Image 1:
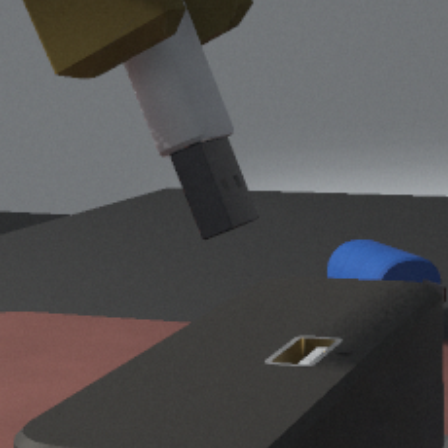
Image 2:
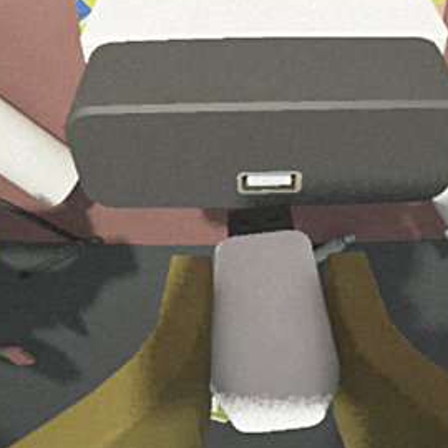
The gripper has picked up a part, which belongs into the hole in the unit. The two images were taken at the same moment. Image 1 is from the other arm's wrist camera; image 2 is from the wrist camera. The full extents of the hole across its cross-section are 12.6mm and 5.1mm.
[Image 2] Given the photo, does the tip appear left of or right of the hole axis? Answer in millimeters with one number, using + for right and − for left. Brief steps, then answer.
Tip at [259, 216], hole at [269, 182]
Gap along the axis ≈ 16.8 mm
Pushed straight in, it lands at [257, 155]
Its miss has a component of 10.7 px left
Scale that way ≈ 4.58 px/mm
Offset = 10.7 / 4.58 = 2.3 mm
So: -2.3
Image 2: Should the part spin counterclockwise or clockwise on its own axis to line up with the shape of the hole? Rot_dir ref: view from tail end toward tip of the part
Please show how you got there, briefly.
Across its tip, its midline runs from [228, 219] to [290, 212]
Matched to the hole, that would run from [228, 217] to [290, 215]
So it's rolled about 5° counterclockwise
So: clockwise
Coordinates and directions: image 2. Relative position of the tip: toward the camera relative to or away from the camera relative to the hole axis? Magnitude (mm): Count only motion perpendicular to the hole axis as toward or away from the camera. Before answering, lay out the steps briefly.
Image 2: tip at [259, 216], hole at [269, 182]
Image 1: tip at [232, 229], hole at [304, 350]
Let g be the gap along the axis, d the offset away from image 2's camera, and s the offset to the right in image 2
s ≈ -2.3 mm
In image 2 it looks 6.4 mm out along the axis: 0.73 g + 0.68 d + 0.01 s = 6.4
In image 1 it looks 16.3 mm out along the axis: 0.96 g - 0.08 d + 0.26 s = 16.3
Solving: g = 16.9 mm, d = -8.7 mm
So: toward, 8.7 mm
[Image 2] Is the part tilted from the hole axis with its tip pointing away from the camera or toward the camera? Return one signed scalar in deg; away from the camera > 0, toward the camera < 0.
21
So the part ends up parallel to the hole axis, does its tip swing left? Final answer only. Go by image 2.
no
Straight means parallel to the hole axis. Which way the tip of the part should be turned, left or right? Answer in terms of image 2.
It should be turned to the right.
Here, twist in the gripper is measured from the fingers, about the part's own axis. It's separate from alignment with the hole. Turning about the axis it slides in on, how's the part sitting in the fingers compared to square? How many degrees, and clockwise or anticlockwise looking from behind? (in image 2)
6 degrees anticlockwise
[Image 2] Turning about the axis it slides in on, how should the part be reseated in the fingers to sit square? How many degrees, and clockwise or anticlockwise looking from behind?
6 degrees clockwise
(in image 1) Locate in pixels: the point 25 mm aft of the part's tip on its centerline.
[163, 53]
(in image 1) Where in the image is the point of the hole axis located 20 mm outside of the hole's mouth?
[299, 203]
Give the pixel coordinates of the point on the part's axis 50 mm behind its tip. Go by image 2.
[278, 416]
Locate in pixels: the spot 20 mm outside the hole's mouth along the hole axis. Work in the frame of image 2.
[273, 255]
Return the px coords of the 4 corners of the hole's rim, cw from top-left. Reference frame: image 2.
[241, 175], [298, 174], [297, 189], [241, 190]
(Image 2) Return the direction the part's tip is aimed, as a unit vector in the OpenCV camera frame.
[-0.03, -0.35, 0.93]
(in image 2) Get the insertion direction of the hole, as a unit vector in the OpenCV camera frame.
[-0.01, -0.67, 0.75]
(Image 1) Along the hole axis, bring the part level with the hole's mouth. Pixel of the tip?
[237, 351]
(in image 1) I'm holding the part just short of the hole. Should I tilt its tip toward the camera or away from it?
Away from the camera.
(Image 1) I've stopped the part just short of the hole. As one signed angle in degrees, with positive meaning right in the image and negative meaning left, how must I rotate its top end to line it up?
19°
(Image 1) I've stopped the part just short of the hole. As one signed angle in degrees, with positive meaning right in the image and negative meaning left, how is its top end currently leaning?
-19°
